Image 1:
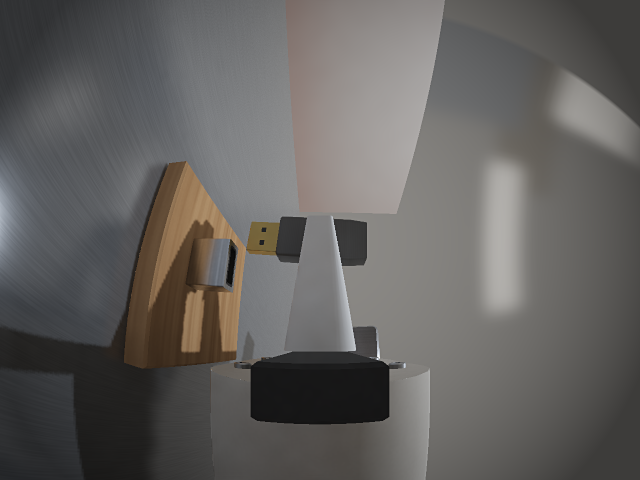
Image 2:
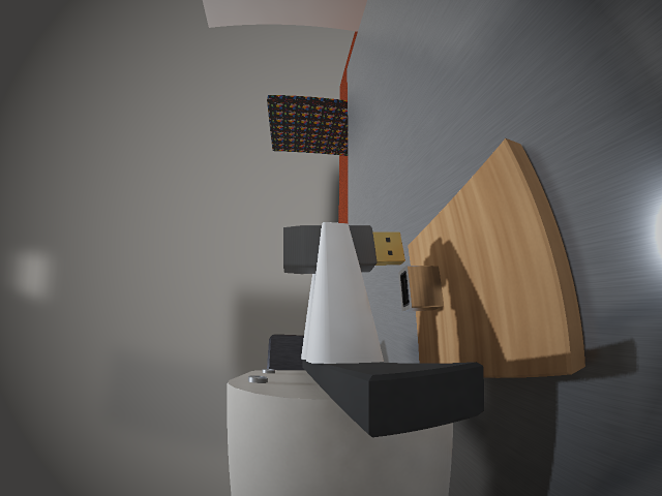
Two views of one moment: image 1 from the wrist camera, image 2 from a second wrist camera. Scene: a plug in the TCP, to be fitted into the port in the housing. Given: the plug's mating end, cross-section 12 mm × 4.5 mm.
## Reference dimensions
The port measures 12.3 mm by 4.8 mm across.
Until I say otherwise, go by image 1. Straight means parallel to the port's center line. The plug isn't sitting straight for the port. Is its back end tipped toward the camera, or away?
Toward

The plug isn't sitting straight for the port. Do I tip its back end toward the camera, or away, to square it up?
Away

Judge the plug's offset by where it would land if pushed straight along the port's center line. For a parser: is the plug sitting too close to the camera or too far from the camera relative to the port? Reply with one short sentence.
It is too far from the camera.

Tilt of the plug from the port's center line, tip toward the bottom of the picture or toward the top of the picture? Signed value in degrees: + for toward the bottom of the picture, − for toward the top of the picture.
-2

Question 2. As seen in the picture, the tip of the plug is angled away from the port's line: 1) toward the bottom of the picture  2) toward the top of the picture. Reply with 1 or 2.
2

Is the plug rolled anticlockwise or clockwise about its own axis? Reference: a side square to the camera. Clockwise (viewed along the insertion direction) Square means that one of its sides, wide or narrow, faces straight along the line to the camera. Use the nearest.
clockwise
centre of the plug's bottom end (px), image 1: x=250, y=237
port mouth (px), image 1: x=231, y=266
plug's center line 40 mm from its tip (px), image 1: x=354, y=243
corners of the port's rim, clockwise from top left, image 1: x=231, y=247, x=235, y=252, x=231, y=285, x=226, y=281
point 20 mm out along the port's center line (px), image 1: x=288, y=268
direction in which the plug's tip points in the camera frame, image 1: [-1.00, -0.05, 0.05]
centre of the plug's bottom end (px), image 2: x=400, y=248
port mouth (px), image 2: x=404, y=289
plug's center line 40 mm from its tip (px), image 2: x=295, y=250
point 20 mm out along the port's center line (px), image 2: x=356, y=289
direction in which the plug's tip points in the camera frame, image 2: [0.99, -0.02, 0.14]
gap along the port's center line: 3 mm
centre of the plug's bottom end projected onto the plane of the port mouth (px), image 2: x=408, y=248
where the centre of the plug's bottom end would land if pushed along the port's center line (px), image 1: x=242, y=237

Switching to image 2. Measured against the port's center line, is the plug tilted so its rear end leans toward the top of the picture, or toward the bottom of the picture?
down

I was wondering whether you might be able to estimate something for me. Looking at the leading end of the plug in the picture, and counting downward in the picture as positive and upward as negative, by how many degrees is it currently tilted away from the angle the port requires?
-3°
